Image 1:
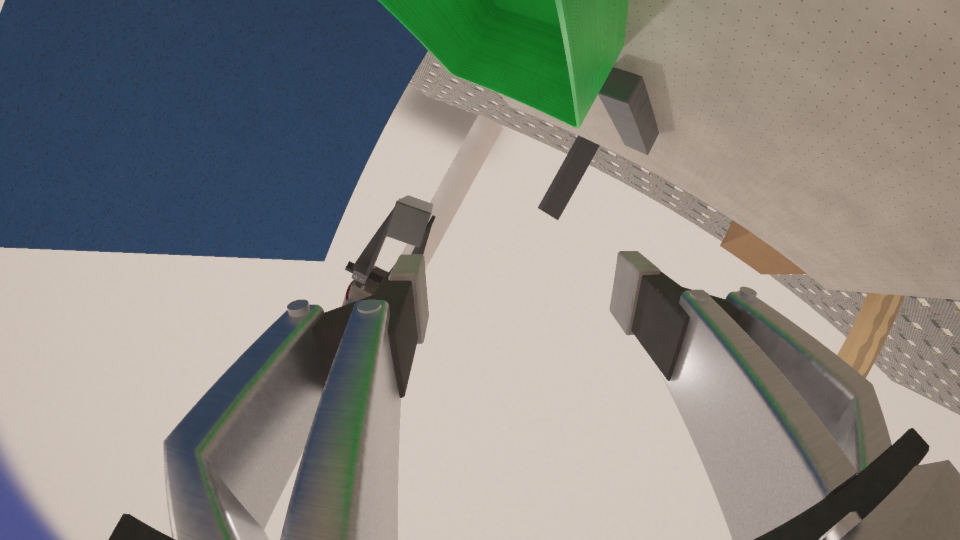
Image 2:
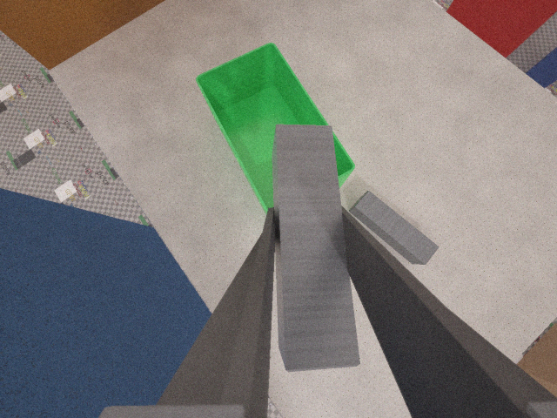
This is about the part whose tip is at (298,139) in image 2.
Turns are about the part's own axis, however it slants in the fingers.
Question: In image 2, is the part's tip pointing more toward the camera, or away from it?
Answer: away

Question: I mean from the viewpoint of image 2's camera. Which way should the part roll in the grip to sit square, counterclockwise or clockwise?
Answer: counterclockwise

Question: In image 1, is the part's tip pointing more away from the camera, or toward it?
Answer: toward
